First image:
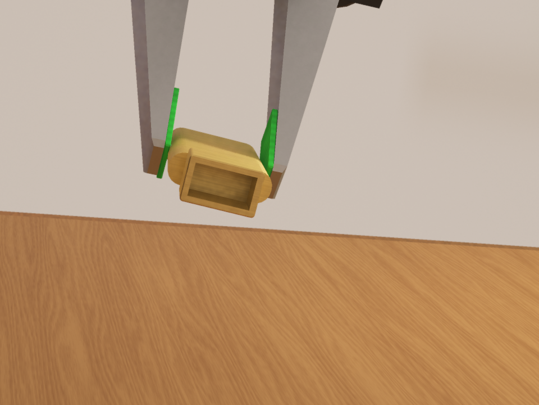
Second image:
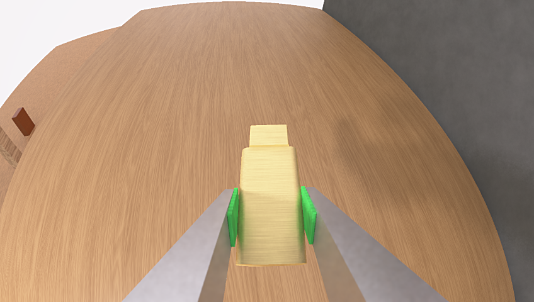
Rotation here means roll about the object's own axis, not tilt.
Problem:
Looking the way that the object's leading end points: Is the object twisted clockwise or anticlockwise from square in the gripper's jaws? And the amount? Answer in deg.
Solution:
2° anticlockwise
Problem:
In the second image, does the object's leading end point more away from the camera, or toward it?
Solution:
away
